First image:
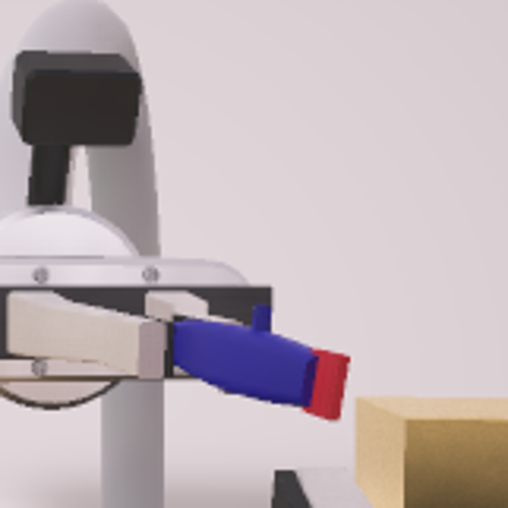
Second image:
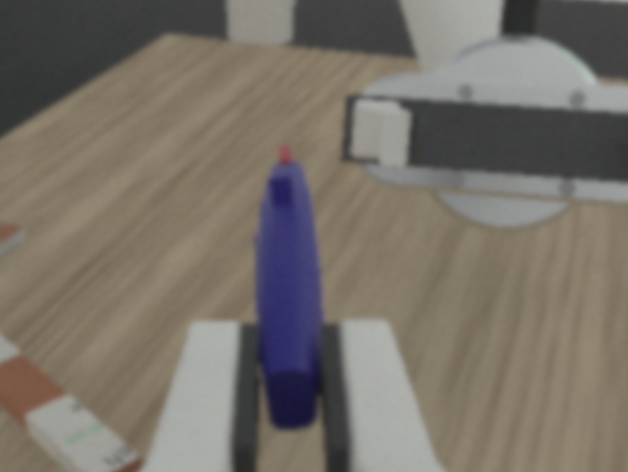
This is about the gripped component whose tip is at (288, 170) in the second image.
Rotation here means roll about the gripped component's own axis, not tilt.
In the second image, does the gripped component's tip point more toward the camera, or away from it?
Away
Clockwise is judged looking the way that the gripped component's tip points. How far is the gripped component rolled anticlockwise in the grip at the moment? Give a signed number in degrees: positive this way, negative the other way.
7
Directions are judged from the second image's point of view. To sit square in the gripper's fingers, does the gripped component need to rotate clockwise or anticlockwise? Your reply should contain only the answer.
Clockwise
